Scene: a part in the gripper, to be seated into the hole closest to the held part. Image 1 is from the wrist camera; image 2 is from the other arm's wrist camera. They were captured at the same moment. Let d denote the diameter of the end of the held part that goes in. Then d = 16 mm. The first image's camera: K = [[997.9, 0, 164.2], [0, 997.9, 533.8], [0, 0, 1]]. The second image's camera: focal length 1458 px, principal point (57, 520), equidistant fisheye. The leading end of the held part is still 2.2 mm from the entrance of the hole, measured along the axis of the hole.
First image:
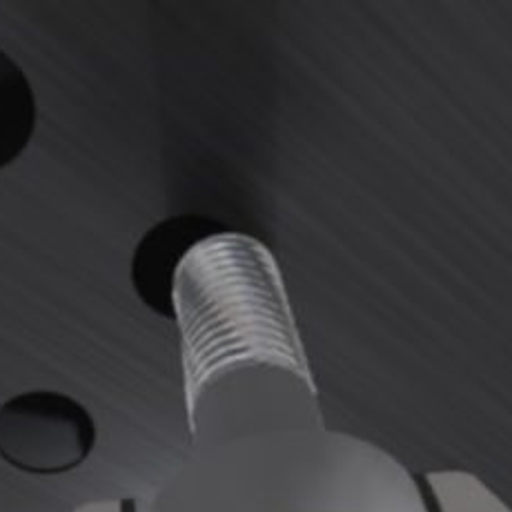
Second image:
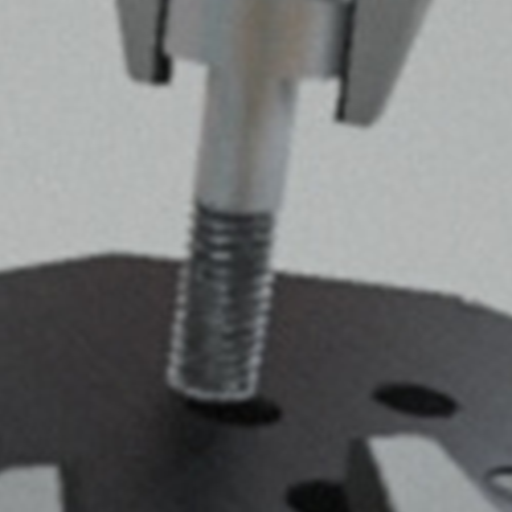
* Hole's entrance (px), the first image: (189, 269)
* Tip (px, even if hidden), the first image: (225, 280)
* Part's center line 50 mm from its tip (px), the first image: (271, 498)
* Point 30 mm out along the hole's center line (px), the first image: (207, 382)
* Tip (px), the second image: (210, 385)
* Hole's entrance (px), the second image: (233, 407)
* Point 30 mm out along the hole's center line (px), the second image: (258, 242)
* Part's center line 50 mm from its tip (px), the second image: (249, 106)
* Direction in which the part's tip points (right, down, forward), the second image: [-0.09, 0.89, 0.45]
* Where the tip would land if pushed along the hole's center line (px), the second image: (208, 397)
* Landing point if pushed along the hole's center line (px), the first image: (224, 273)

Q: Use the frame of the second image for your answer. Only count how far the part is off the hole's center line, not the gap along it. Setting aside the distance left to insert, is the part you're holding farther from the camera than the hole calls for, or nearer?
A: Farther

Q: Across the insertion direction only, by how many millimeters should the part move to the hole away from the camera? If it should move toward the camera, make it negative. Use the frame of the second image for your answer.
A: -3 mm

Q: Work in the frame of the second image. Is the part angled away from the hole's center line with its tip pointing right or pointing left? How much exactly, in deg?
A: 0°
